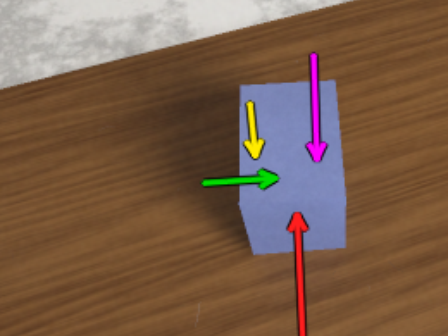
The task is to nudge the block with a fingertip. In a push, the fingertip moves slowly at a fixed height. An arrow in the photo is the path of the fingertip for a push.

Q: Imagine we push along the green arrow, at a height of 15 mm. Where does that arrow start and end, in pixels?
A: From (204, 182) to (275, 178)

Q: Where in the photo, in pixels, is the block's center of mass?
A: (293, 168)

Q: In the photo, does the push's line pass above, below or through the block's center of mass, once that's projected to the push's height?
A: Through it

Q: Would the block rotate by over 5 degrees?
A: No.
